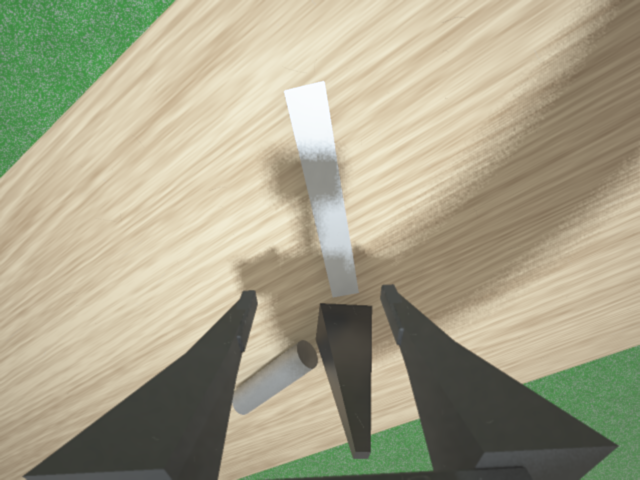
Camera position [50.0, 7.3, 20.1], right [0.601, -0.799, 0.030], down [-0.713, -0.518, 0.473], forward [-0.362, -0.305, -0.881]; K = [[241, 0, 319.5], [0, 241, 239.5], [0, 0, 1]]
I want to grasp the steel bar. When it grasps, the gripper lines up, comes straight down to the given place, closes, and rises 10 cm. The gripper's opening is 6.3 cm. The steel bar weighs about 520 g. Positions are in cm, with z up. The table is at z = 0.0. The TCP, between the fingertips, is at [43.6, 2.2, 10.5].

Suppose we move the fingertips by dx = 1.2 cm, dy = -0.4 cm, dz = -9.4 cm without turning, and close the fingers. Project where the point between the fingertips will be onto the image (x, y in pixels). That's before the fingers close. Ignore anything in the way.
[328, 212]

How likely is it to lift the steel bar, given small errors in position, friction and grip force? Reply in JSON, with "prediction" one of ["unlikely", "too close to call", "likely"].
{"prediction": "too close to call"}

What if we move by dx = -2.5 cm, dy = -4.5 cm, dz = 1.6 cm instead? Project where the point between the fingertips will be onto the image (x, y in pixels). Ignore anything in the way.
[358, 379]

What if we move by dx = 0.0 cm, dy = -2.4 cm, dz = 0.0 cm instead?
[354, 314]

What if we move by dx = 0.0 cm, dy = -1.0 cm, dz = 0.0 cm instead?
[333, 302]

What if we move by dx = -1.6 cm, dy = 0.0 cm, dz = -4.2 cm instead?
[303, 267]
